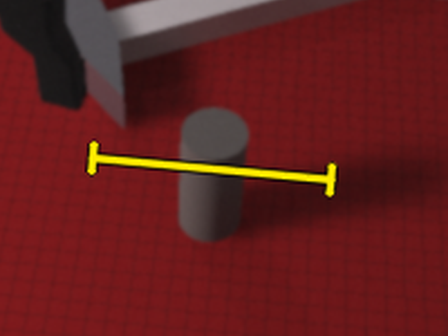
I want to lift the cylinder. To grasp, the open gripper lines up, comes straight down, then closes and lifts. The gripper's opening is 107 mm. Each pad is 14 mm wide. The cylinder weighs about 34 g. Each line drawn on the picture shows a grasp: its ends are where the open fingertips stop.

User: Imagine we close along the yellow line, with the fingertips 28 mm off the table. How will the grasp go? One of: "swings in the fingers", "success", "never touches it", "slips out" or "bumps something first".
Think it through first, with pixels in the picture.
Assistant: Open fingertips: (92, 158) and (331, 179)
Way in: clear.
The fingers overlap it by 33 mm from their tips.
Width at the pads: 27 mm
Once gripped, the pads press on it head-on.
Weight: about 34 g
Center of mass: (211, 177), 7 mm horizontally from the middle of where it's gripped
The pads can hold that.
Answer: success
